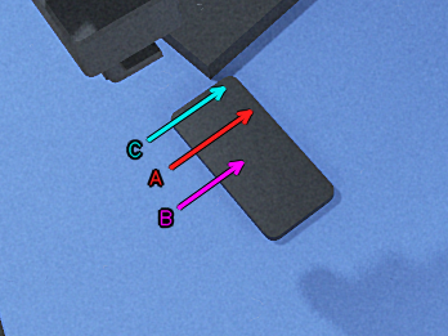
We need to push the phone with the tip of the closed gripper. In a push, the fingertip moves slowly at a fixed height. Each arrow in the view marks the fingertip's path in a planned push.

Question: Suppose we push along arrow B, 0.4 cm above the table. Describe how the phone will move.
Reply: It slides along with almost no turn.
